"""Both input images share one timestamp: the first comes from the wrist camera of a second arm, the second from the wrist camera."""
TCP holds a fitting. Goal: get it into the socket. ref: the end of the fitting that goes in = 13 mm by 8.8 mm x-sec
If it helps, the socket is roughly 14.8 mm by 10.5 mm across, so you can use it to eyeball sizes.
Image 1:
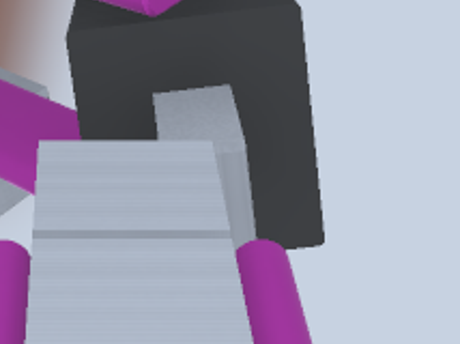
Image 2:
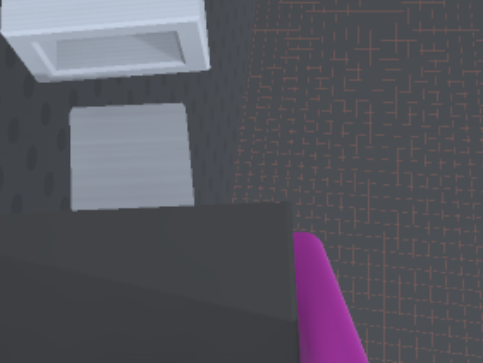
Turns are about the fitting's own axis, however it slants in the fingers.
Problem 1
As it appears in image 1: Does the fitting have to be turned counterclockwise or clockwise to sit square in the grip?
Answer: Counterclockwise
